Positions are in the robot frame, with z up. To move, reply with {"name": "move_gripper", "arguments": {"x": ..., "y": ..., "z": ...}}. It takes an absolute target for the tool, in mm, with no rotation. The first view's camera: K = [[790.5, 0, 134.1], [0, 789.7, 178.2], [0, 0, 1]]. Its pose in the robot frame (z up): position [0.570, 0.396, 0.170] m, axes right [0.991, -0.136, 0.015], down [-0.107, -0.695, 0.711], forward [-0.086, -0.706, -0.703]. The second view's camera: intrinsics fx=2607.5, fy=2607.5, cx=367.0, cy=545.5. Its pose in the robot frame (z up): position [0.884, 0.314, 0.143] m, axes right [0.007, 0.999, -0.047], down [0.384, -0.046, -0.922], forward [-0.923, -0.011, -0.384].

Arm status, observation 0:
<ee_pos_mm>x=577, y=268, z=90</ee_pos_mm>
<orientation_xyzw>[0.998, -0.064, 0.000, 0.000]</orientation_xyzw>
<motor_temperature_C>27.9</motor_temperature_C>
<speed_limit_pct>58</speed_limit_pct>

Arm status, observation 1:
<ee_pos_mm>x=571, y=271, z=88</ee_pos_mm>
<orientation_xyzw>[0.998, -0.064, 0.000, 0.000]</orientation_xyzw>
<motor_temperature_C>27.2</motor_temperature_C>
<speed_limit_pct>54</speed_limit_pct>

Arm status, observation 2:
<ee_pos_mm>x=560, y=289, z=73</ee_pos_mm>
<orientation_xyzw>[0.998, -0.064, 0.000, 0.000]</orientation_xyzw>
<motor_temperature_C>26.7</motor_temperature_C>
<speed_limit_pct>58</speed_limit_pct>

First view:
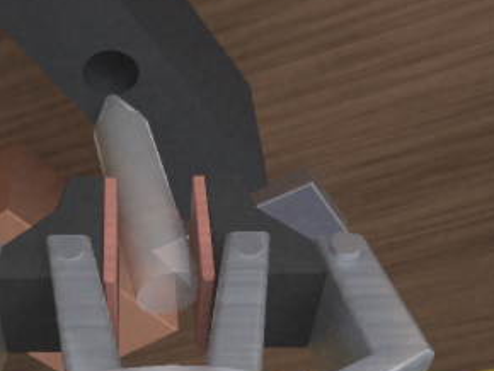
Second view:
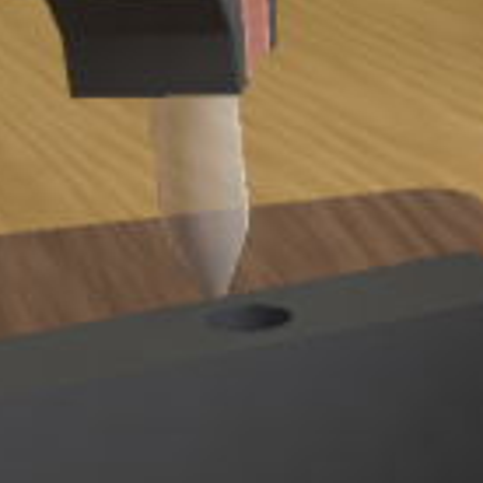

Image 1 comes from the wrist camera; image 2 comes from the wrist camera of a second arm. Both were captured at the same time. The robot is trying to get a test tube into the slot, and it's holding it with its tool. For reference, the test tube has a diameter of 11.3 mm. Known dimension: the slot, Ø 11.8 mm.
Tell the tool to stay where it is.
{"name": "move_gripper", "arguments": {"x": 560, "y": 289, "z": 73}}

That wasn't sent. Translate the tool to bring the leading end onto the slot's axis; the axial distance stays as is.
{"name": "move_gripper", "arguments": {"x": 560, "y": 293, "z": 73}}
